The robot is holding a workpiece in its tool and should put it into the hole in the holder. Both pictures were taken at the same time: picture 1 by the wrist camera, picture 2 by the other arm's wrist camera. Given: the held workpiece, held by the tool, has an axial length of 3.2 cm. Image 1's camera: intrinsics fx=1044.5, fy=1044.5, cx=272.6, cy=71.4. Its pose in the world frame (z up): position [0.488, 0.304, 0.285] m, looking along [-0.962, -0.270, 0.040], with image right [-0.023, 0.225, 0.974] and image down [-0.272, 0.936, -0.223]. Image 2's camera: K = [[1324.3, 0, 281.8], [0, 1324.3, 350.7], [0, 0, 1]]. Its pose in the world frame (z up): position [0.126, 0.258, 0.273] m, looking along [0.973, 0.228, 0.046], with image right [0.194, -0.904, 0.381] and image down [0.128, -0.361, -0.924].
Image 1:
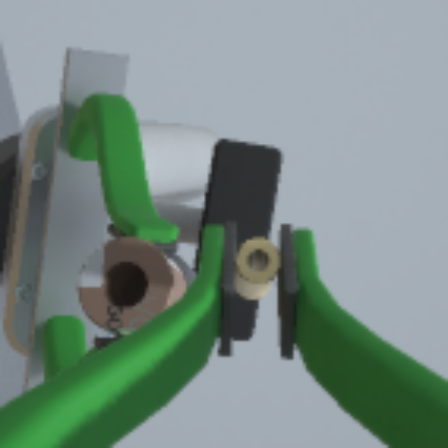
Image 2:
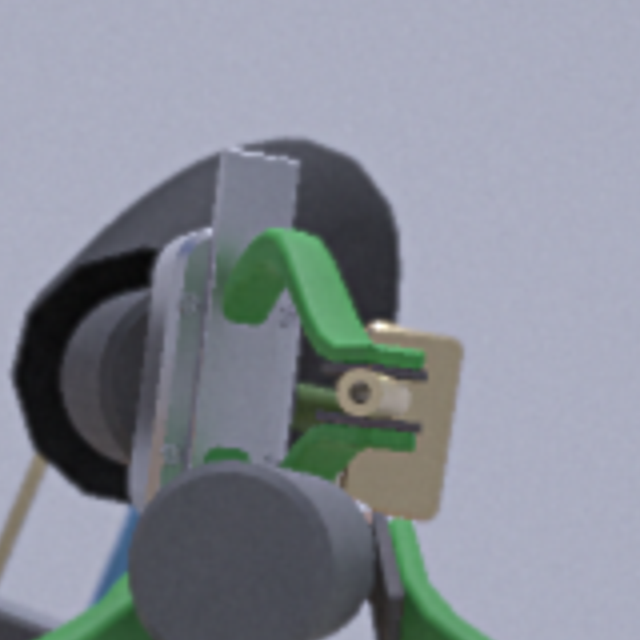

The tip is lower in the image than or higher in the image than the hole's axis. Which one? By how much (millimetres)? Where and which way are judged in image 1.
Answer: 0 mm
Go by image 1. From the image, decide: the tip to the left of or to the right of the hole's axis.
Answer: right
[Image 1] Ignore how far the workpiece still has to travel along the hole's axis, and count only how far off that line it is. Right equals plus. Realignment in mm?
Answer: -22 mm
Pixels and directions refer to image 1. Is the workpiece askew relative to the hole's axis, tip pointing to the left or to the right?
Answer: left
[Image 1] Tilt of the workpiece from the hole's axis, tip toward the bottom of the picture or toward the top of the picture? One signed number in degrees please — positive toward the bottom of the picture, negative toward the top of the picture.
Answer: 0
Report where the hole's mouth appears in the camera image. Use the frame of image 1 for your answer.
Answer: (125, 284)
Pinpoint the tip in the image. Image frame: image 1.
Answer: (252, 280)
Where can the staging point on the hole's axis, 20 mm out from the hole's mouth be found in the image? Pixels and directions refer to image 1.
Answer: (105, 274)
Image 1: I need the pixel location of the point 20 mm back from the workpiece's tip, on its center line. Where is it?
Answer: (256, 268)
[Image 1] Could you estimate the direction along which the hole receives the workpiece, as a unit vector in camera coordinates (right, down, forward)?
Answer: [0.02, 0.27, 0.96]
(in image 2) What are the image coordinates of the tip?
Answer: (359, 392)
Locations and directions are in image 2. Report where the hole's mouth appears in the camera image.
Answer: (326, 553)
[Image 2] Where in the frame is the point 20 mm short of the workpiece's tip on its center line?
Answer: (380, 396)
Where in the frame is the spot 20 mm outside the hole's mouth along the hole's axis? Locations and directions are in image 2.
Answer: (348, 550)
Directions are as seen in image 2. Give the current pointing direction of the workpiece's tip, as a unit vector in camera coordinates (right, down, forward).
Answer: [-0.21, -0.06, -0.98]
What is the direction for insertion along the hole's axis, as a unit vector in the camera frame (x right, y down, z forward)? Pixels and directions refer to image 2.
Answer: [-0.19, -0.13, -0.97]
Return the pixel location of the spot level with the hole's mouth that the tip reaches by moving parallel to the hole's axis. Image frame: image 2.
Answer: (356, 389)
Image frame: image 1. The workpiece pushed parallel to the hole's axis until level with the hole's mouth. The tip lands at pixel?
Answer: (253, 281)
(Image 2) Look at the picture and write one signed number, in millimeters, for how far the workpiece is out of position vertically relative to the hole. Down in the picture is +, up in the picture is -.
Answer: -22 mm
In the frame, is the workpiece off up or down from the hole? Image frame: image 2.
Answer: up
